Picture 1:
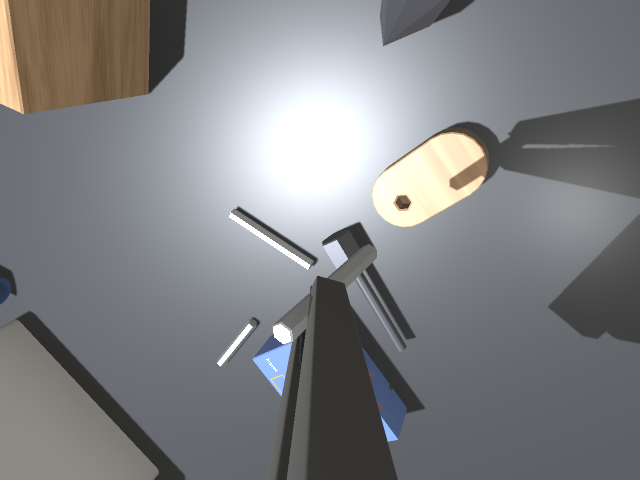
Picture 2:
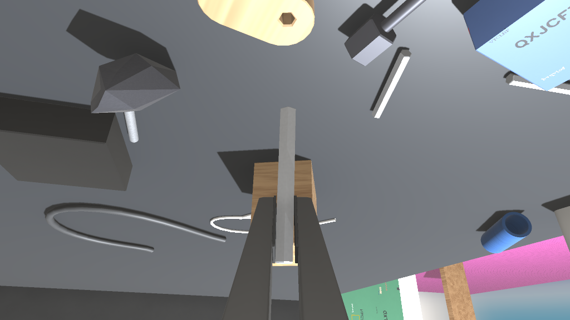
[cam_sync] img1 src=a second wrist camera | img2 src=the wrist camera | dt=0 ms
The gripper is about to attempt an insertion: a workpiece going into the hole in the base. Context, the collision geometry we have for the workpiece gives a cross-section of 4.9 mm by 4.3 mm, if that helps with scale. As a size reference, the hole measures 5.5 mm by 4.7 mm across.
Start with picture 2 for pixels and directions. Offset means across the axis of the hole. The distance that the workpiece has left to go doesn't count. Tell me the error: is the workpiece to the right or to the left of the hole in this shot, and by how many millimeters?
To the right, 0.7 millimeters

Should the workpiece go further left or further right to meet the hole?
left

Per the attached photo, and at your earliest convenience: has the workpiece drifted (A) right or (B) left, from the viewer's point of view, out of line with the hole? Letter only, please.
A

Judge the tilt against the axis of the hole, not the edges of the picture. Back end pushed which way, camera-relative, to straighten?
Toward the camera.

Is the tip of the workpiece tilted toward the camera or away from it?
toward

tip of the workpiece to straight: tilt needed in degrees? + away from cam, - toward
+7°
